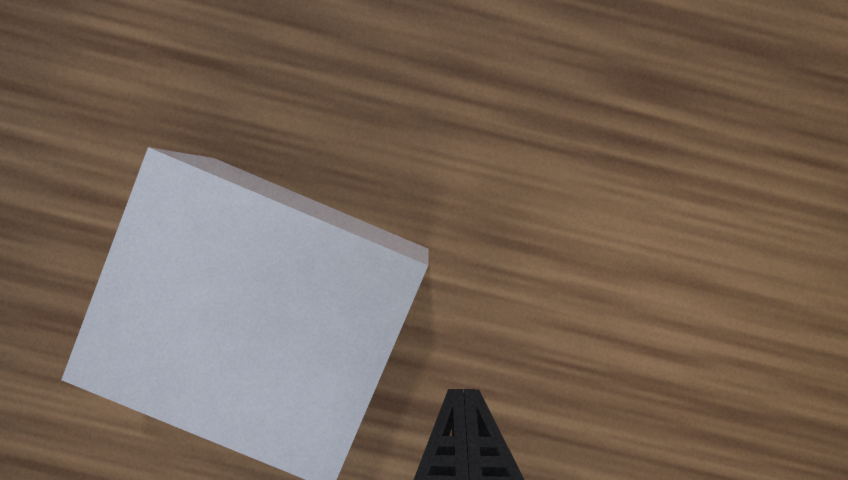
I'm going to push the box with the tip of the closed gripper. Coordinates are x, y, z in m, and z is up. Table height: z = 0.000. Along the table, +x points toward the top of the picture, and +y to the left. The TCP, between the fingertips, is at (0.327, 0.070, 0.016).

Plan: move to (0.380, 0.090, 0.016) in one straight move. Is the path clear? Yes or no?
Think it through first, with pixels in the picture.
Path of the gripper's tip: (462, 400) to (383, 196)
Height above the table: 0.016 m to 0.016 m
After 0.024 m, a finger hits the box at (386, 359).
Answer: No

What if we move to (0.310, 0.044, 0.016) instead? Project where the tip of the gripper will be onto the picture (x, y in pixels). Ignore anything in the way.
(559, 462)

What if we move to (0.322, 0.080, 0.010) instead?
(423, 406)

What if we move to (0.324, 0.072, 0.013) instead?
(454, 405)

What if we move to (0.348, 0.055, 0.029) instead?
(527, 331)

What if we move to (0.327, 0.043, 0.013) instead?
(560, 395)
